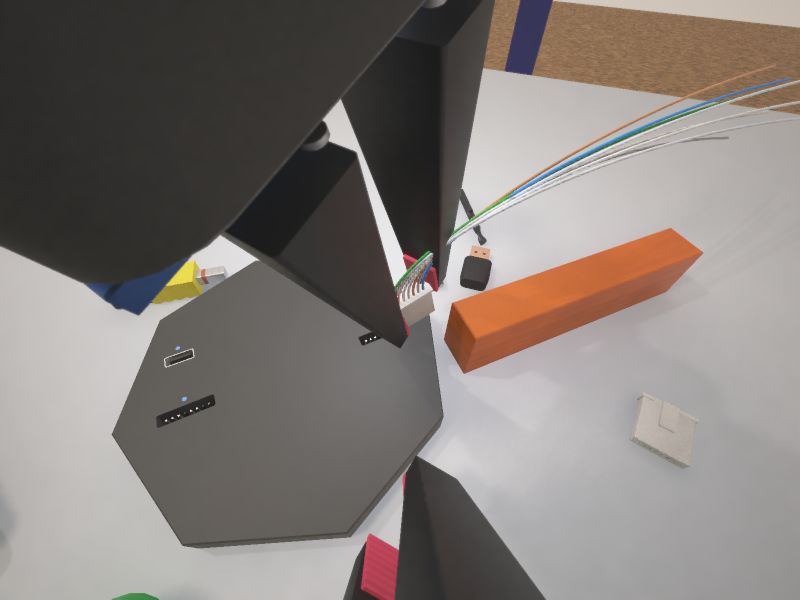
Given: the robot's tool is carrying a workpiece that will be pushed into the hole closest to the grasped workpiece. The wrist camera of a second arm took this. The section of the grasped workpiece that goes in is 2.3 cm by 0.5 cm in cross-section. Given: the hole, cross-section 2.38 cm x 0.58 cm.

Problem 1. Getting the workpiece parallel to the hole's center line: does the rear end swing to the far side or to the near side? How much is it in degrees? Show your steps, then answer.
Bottom at (413, 318)
20 mm back along its center line: (408, 303)
If it were straight, that would be at (415, 293)
The difference has a component of 8.5 px to the near side
At about 1.71 px/mm, that's 8.5 / 1.71 = 5.0 mm
Its rear end leans asin(5.0 / 20) = 14° that way, so its bottom points to the far side
Answer: 14° to the far side
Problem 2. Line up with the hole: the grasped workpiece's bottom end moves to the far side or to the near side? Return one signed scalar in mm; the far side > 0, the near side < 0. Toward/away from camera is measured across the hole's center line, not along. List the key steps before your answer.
Bottom at (413, 318), hole at (381, 332)
Gap along the axis ≈ 5.2 mm
Pushed straight in, it lands at (413, 324)
Its miss has a component of 9.5 px to the far side
Scale that way ≈ 1.63 px/mm
Offset = 9.5 / 1.63 = 5.8 mm
Answer: -5.8
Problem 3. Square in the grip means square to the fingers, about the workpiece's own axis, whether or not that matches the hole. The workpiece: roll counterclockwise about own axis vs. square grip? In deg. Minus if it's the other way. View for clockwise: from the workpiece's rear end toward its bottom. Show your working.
Across its bottom, its midline runs from (394, 330) to (432, 306)
Square in the fingers, that would run from (401, 337) to (425, 300)
So it's rolled about 27° clockwise
Answer: -27
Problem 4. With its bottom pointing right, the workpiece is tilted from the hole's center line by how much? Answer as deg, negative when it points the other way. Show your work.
Bottom at (413, 318)
20 mm back along its center line: (408, 303)
If it were straight, that would be at (415, 293)
The difference has a component of 7.6 px left
At about 2.17 px/mm, that's 7.6 / 2.17 = 3.5 mm
Its rear end leans asin(3.5 / 20) = 10° that way, so its bottom points right
Answer: +10
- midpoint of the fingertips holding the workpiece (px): (410, 305)
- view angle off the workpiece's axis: 22°
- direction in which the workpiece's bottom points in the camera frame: [0.16, 0.39, 0.91]
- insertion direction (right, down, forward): [-0.02, 0.61, 0.79]
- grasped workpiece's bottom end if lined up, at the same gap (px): (381, 327)
